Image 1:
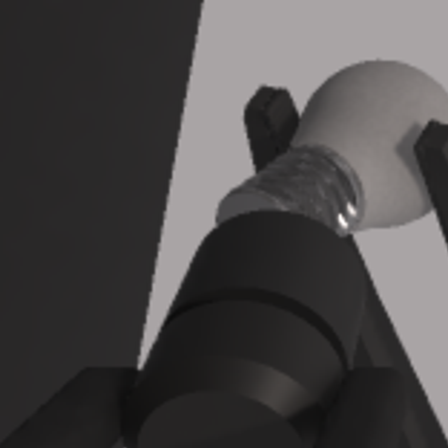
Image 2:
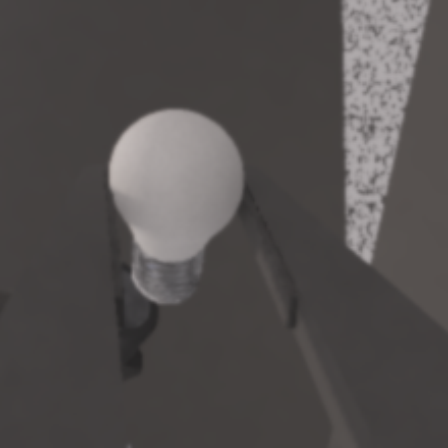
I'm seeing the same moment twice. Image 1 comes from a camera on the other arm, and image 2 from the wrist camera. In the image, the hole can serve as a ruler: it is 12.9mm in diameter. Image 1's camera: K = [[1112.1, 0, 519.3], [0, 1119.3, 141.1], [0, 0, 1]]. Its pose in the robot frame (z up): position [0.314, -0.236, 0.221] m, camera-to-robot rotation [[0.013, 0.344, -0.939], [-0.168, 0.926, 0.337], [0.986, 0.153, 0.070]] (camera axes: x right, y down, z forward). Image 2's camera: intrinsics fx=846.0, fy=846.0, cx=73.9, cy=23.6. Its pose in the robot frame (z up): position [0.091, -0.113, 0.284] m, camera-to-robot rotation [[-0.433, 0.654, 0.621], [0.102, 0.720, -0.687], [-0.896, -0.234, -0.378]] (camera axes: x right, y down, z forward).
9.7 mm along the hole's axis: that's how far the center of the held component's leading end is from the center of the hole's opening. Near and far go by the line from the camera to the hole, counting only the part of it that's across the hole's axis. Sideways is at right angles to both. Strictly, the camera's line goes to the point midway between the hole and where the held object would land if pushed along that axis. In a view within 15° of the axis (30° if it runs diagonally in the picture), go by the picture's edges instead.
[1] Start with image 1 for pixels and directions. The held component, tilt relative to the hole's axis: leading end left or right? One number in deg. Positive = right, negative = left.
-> -24

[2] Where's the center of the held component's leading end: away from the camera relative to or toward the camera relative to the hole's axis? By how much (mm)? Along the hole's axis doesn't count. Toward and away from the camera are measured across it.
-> away, 2.7 mm
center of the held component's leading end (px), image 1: (257, 238)
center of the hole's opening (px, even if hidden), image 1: (279, 282)
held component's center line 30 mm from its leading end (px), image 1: (400, 129)
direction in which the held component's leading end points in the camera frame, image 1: [-0.42, 0.40, -0.81]
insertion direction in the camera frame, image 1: [0.00, 0.46, -0.89]
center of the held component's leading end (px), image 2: (165, 276)
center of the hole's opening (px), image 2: (118, 295)
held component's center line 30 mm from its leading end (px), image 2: (178, 155)
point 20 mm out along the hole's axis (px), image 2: (171, 228)
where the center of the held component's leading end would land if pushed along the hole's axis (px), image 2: (139, 307)
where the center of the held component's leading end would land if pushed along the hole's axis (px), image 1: (237, 292)
